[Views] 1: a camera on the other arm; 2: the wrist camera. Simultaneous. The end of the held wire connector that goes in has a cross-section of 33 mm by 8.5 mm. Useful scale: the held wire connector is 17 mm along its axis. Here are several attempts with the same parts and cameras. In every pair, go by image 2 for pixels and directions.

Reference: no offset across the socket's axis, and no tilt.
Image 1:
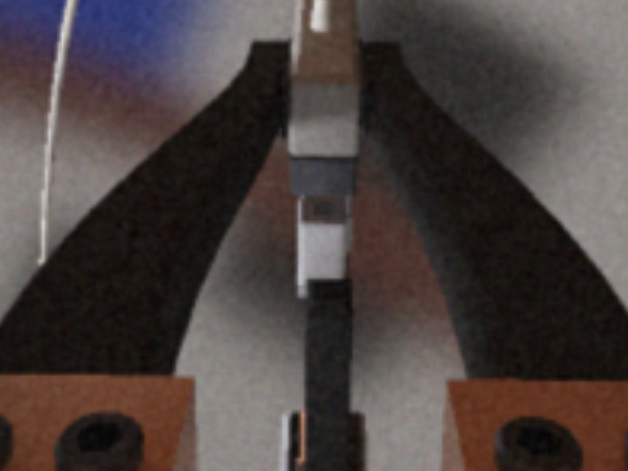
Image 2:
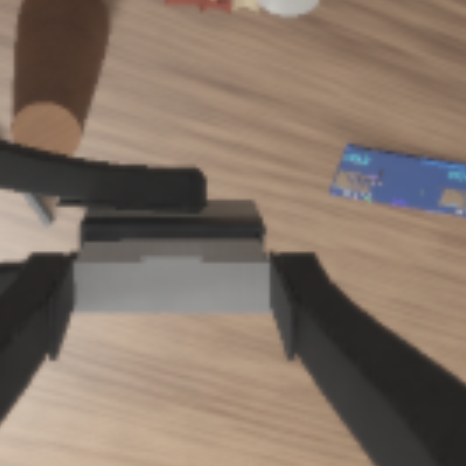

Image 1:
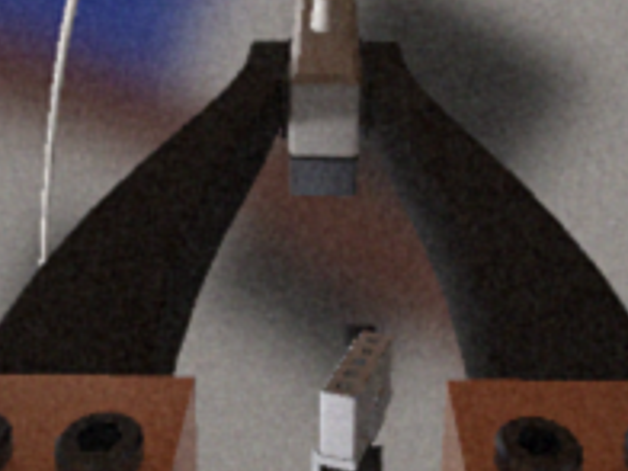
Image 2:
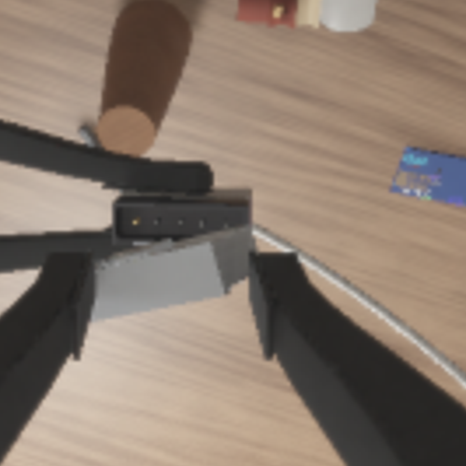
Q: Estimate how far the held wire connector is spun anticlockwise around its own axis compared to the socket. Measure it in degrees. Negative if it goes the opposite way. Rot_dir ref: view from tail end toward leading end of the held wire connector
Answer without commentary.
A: +19
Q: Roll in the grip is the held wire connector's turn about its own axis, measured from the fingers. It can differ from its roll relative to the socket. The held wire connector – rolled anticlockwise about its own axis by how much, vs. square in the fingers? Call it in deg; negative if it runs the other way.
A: +19
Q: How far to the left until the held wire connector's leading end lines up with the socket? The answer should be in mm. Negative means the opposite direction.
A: +9.2
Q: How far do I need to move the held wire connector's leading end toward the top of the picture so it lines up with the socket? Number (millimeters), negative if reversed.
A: -9.3
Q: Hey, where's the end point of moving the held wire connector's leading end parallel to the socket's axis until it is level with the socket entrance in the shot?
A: (214, 190)
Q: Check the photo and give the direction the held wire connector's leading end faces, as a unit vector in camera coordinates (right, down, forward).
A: [0.51, -0.26, 0.82]

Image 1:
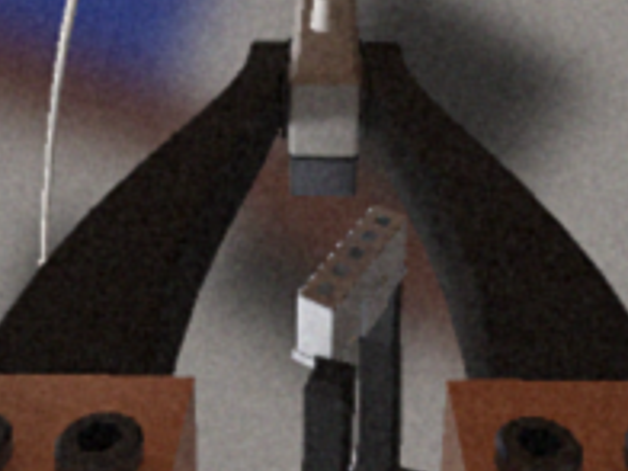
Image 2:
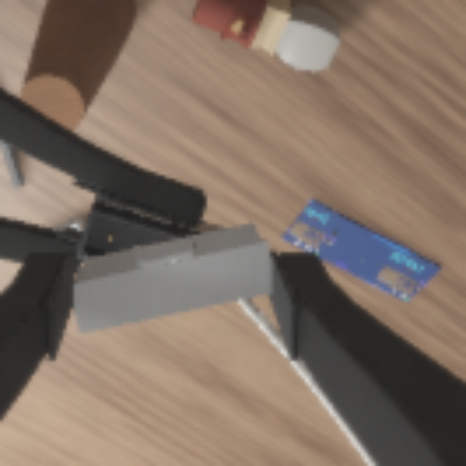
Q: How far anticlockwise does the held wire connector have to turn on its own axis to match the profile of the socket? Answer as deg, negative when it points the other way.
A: -30
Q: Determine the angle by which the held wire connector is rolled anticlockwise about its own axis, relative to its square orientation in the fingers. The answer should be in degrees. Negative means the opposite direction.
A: +13
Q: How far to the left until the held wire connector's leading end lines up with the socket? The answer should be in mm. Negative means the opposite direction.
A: +2.1
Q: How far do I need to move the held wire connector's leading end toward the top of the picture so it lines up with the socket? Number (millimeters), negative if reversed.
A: -6.5
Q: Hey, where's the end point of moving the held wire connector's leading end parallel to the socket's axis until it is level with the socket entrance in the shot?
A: (172, 227)
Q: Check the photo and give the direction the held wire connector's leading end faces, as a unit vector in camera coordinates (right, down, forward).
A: [0.01, -0.29, 0.96]
